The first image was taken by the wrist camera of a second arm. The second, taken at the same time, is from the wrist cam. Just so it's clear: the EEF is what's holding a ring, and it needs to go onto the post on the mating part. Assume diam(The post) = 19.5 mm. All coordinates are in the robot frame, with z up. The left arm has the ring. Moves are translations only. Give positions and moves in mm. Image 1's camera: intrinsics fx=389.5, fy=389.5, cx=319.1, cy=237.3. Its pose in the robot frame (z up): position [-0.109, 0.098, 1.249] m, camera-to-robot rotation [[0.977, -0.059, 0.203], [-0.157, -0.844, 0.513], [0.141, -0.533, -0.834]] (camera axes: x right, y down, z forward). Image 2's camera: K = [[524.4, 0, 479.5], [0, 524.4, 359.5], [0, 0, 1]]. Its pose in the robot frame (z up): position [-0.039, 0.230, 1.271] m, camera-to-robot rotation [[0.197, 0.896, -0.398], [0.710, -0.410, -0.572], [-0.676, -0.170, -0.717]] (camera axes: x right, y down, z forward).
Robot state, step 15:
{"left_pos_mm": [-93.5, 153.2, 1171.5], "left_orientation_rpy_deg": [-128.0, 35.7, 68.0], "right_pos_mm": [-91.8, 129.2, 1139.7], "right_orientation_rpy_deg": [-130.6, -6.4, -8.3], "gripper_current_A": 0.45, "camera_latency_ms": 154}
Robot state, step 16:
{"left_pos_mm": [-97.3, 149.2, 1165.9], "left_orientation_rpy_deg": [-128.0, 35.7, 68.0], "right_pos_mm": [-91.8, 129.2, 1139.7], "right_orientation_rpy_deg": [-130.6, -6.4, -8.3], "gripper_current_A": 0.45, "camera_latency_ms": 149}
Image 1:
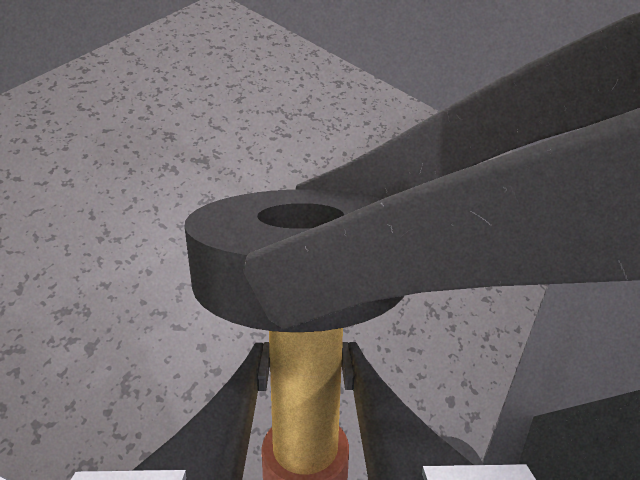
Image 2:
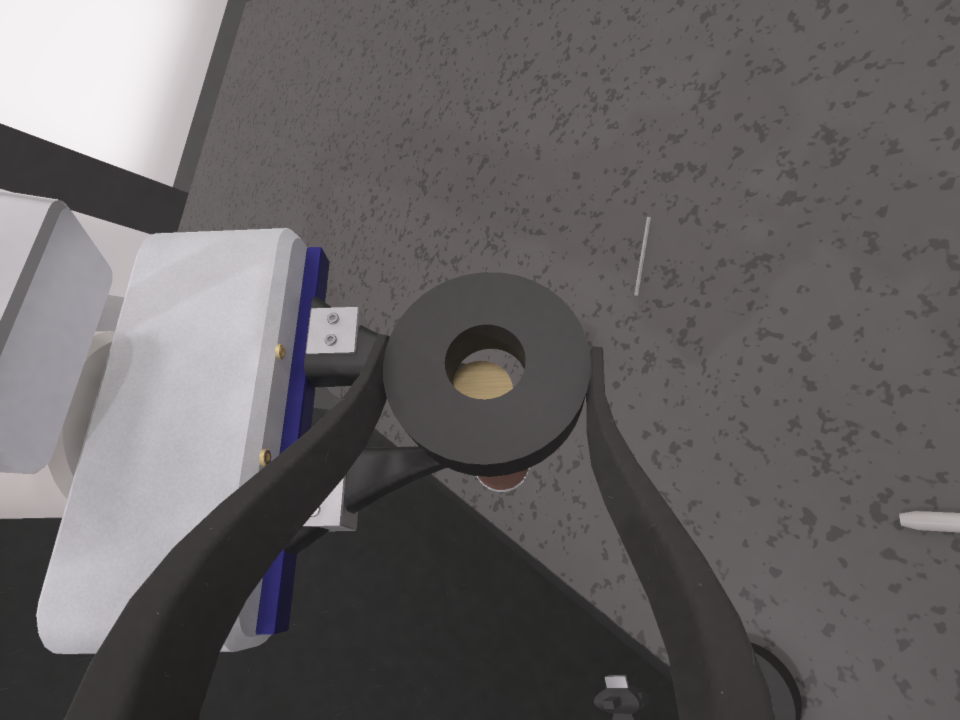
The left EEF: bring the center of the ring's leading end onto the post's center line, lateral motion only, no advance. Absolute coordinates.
[-96.8, 146.5, 1168.0]
